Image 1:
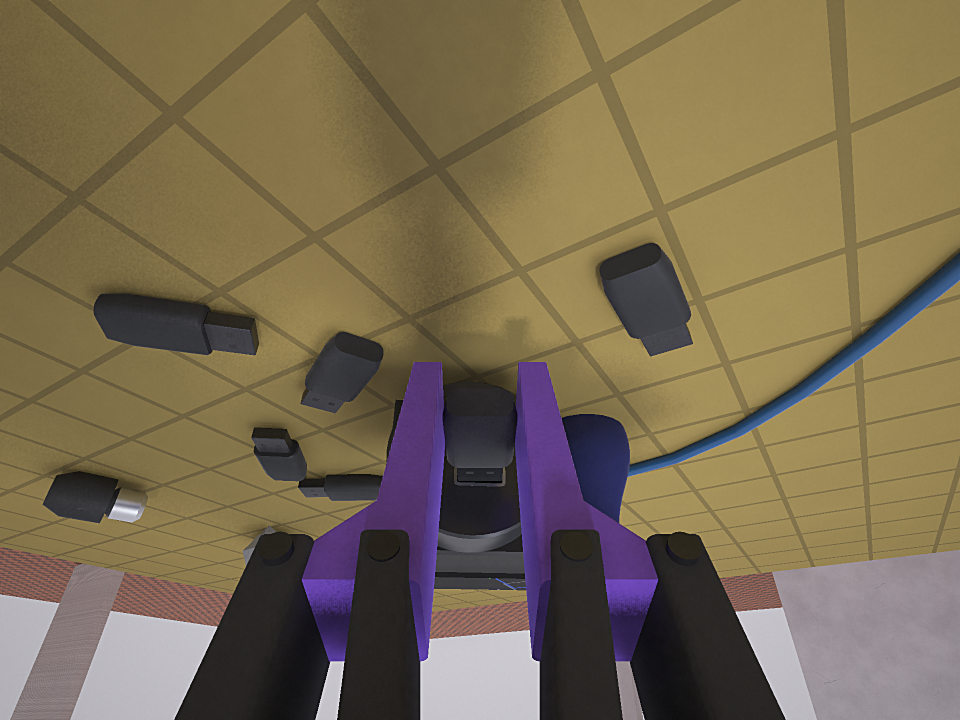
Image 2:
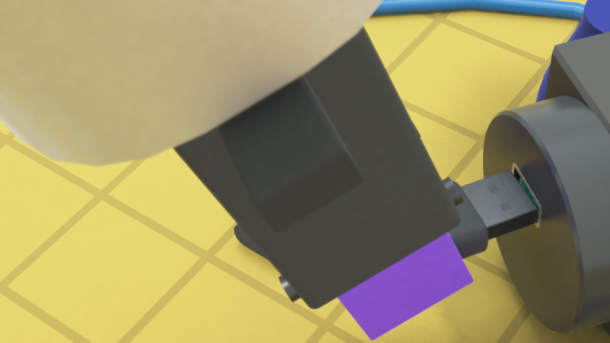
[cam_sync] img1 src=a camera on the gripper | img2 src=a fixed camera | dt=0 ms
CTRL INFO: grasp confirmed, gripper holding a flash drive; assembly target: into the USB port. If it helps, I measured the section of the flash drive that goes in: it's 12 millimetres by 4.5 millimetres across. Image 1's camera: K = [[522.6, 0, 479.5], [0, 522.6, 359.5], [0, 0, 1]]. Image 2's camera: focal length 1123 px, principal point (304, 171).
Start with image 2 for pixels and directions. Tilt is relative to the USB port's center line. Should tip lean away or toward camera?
toward
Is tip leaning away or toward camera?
away
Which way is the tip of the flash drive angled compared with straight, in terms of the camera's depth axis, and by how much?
Away from the camera, 2°
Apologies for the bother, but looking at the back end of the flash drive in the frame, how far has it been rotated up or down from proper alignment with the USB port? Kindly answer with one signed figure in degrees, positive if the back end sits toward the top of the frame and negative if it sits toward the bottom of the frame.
-4°
